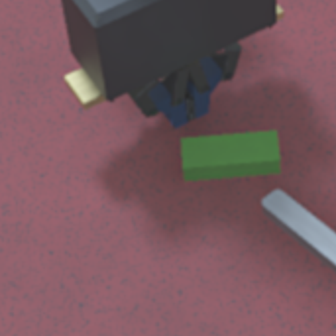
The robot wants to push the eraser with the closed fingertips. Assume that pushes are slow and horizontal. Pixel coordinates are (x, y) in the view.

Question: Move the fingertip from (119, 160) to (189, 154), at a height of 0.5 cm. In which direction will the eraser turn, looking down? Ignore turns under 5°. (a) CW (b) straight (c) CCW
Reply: b
